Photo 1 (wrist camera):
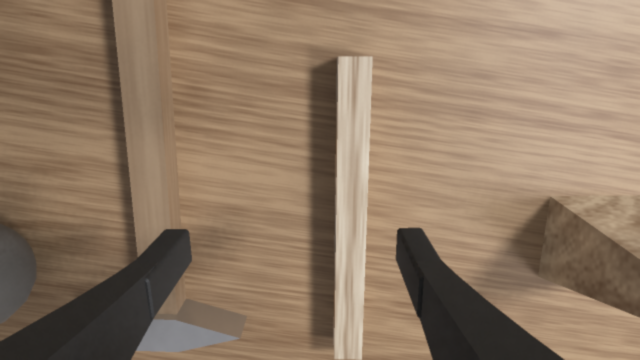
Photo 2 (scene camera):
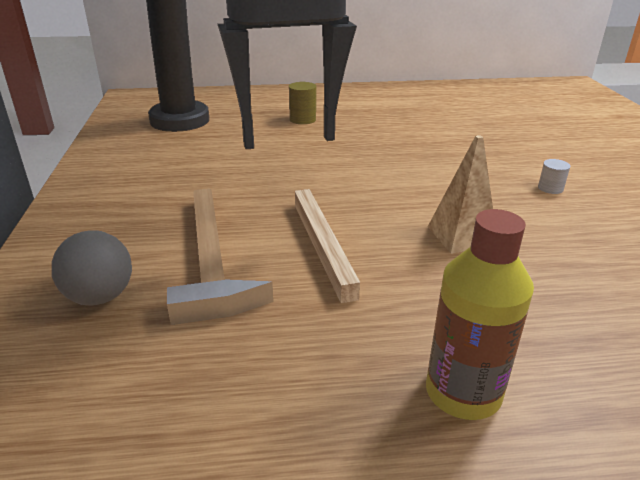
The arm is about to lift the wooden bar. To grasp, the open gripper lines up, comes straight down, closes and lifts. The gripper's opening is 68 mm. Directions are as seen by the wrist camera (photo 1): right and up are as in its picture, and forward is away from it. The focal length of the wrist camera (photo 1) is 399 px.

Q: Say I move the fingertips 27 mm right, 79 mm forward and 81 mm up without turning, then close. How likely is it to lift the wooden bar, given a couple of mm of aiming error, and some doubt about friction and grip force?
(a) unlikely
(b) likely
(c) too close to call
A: b
